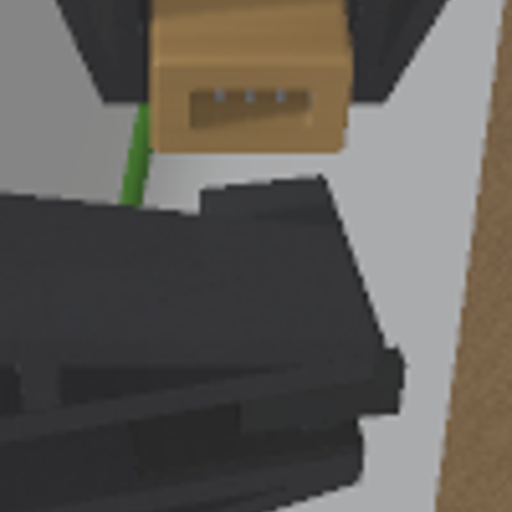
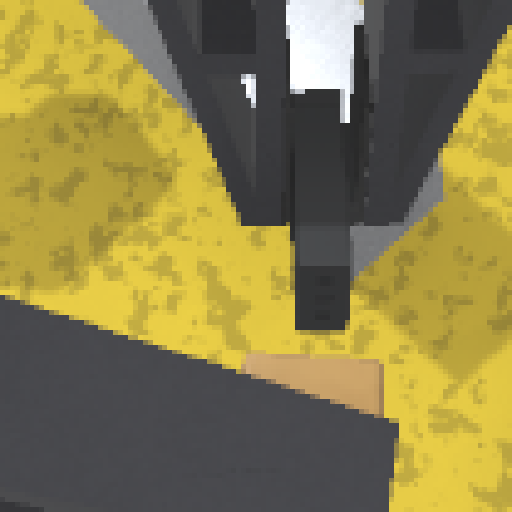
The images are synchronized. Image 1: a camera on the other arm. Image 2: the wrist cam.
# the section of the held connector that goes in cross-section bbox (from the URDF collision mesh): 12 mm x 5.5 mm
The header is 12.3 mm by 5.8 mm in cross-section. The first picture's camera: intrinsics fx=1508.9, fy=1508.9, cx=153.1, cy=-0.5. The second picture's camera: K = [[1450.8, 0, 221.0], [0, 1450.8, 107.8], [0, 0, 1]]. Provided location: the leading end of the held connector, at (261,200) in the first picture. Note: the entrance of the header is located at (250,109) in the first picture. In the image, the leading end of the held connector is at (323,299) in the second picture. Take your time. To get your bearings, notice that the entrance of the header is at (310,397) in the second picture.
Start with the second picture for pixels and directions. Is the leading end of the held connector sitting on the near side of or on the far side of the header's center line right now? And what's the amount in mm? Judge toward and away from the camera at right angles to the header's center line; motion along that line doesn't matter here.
1 mm to the far side

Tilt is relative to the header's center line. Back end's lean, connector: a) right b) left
b

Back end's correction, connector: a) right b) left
a

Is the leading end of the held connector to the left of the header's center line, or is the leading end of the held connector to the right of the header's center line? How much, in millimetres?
1 mm right

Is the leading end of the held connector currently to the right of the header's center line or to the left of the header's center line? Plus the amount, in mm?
1 mm right

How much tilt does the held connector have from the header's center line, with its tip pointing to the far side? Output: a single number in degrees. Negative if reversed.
-9
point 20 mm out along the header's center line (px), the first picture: (261,268)
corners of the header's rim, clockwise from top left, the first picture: (189,88), (314,88), (310,130), (188,130)
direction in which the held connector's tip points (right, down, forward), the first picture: [-0.15, -0.58, 0.80]
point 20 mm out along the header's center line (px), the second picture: (317,222)
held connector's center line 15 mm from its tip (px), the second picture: (316,188)
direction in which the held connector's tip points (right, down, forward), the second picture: [0.00, 0.72, -0.69]
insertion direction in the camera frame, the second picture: [-0.07, 0.82, -0.57]
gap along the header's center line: 11 mm
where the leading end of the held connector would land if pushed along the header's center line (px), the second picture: (320,400)
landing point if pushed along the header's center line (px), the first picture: (255,116)
